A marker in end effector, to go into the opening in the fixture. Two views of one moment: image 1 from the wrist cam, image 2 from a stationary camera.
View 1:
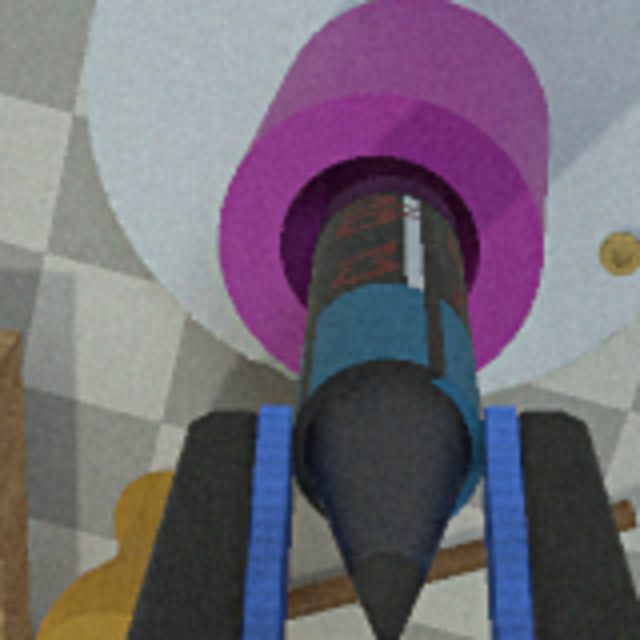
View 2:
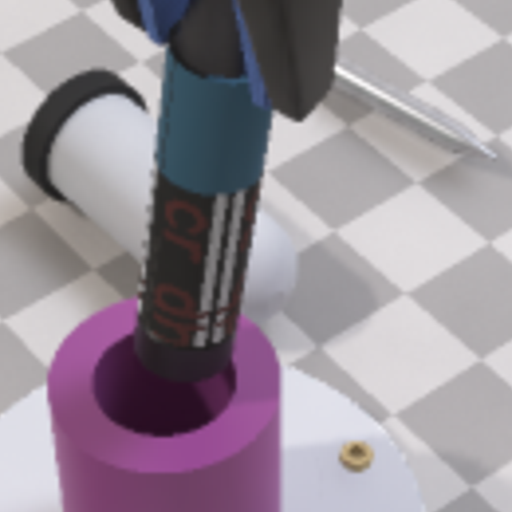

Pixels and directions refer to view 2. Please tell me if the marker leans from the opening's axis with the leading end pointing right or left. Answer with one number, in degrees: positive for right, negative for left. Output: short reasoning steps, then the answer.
Leading end at (183,348)
50 mm back along its center line: (219,90)
If it were straight, that would be at (169,91)
The difference has a component of 50.3 px right
At about 7.73 px/mm, that's 50.3 / 7.73 = 6.5 mm
Its back end leans asin(6.5 / 50) = 7° that way, so its leading end points left
Final answer: -7
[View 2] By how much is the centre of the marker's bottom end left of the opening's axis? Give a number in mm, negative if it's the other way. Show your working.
Leading end at (183,348), opening at (164,380)
Gap along the axis ≈ 5.4 mm
Pushed straight in, it lands at (184,372)
Its miss has a component of 20.6 px right
Scale that way ≈ 6.66 px/mm
Offset = 20.6 / 6.66 = 3.1 mm
Final answer: -3.1
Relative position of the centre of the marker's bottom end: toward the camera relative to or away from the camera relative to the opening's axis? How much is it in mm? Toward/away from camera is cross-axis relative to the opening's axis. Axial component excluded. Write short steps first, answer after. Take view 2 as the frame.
View 2: leading end at (183,348), opening at (164,380)
View 1: leading end at (388,242), opening at (379,250)
Let g be the gap along the axis, d the offset away from view 2's camera, and s the offset to the right in view 2
s ≈ 3.1 mm
In view 2 it looks 4.5 mm out along the axis: 0.65 g + 0.76 d - 0.01 s = 4.5
In view 1 it looks -1.0 mm out along the axis: 0.38 g - 0.52 d - 0.77 s = -1.0
Solving: g = 5.4 mm, d = 1.3 mm
Final answer: Away, 1.3 mm
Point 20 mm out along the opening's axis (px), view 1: (359,324)
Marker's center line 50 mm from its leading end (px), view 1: (388,415)
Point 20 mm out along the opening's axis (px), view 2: (158,288)
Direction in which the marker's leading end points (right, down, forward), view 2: [-0.10, 0.61, 0.79]
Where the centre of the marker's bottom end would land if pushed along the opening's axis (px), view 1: (392,224)
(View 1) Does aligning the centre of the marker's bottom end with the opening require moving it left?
Yes
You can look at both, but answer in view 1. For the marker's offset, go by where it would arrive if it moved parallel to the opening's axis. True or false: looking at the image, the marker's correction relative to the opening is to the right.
False
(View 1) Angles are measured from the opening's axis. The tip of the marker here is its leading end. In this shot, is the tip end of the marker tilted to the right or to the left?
It's tilted to the left.
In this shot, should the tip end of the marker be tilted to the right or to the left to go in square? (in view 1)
It should be tilted to the right.
